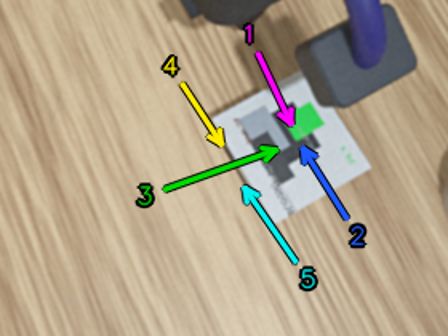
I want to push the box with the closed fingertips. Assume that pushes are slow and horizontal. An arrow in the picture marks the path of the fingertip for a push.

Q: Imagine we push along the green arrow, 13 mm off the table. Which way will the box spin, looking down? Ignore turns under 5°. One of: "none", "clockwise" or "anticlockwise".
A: none
